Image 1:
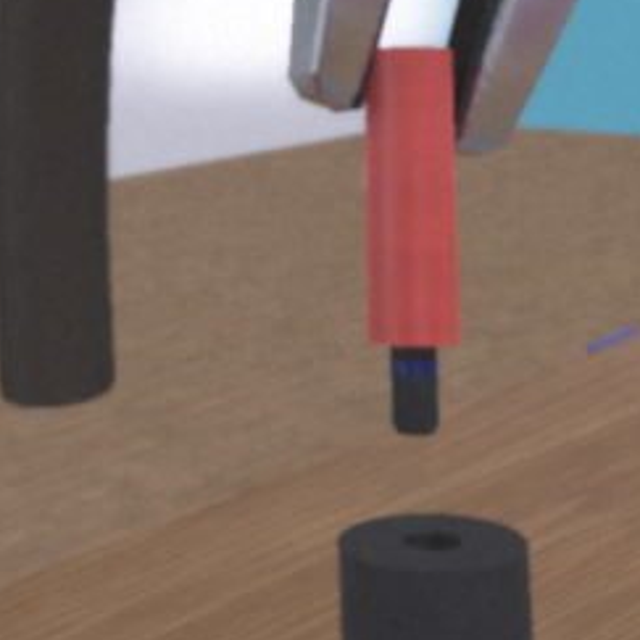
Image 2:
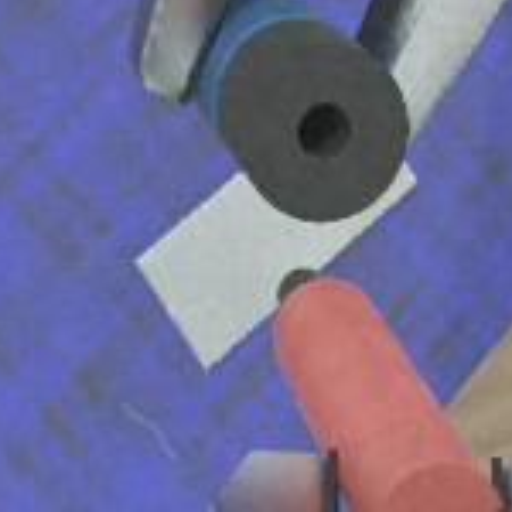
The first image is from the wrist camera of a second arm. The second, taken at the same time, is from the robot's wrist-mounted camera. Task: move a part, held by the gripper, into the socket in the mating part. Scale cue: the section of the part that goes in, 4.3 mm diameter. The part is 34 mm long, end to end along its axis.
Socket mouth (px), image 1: (432, 540)
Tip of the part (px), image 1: (415, 432)
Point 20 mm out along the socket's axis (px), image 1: (421, 280)
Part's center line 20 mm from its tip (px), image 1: (410, 203)
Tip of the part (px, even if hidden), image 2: (300, 290)
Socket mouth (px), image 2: (325, 131)
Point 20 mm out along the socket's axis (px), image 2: (404, 215)
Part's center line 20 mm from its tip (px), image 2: (372, 415)
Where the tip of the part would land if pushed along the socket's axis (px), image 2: (281, 262)
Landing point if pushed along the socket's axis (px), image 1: (418, 501)
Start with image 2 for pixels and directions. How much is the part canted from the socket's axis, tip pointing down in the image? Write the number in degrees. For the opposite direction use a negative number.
-1
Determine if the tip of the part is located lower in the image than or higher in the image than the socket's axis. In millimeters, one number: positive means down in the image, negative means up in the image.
10.4
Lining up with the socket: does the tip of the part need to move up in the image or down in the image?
Up
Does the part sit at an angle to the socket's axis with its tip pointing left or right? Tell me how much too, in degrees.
Right, 2°
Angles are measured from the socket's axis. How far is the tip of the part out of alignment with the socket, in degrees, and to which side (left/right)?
2 degrees, right
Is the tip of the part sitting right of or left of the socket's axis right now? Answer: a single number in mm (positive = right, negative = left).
-3.9
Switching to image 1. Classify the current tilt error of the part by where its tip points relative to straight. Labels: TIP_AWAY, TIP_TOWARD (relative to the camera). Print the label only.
TIP_TOWARD
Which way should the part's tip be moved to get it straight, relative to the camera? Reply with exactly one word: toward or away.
away
